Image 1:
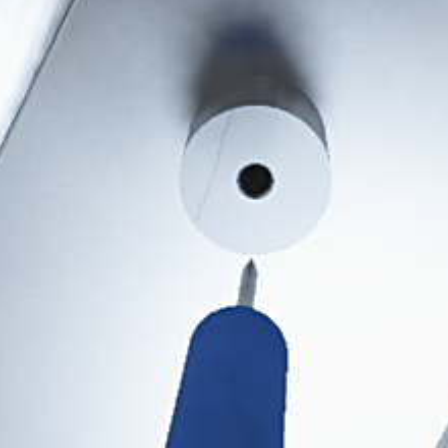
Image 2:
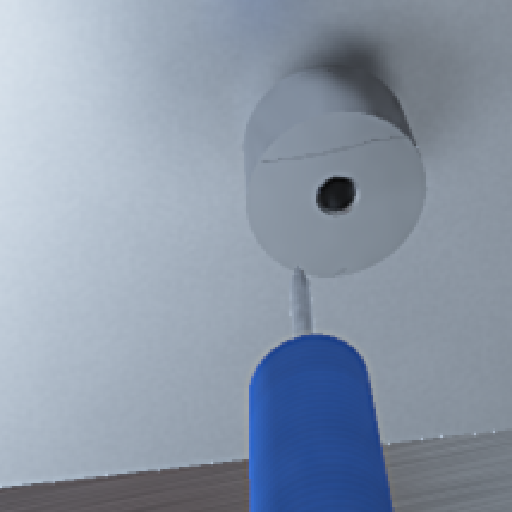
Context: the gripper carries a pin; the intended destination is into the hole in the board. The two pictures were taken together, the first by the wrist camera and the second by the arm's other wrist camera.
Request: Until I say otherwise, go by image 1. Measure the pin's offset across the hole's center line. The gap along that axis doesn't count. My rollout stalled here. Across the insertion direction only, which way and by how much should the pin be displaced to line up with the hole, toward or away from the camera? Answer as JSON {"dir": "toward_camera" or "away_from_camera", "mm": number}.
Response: {"dir": "toward_camera", "mm": 5.0}

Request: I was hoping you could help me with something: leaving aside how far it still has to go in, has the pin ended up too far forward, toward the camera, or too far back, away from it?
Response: back

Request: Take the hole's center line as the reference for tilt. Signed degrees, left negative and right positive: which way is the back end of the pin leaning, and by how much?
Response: -3°

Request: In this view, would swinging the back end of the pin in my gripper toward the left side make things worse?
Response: Yes
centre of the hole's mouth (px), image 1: (255, 181)
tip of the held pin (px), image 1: (252, 258)
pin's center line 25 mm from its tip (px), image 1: (227, 433)
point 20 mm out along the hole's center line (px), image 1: (249, 279)
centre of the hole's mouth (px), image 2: (338, 195)
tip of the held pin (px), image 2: (297, 266)
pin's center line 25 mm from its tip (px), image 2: (319, 491)
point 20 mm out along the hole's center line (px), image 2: (368, 337)
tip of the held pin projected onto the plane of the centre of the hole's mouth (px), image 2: (291, 217)
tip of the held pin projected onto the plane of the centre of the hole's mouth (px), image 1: (254, 222)

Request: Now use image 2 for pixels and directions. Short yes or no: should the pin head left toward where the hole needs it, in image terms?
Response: No
